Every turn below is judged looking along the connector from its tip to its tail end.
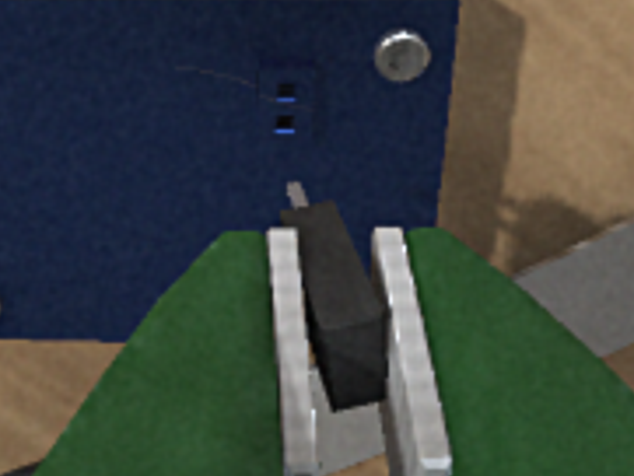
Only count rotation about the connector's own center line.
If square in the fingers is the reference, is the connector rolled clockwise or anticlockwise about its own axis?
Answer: clockwise
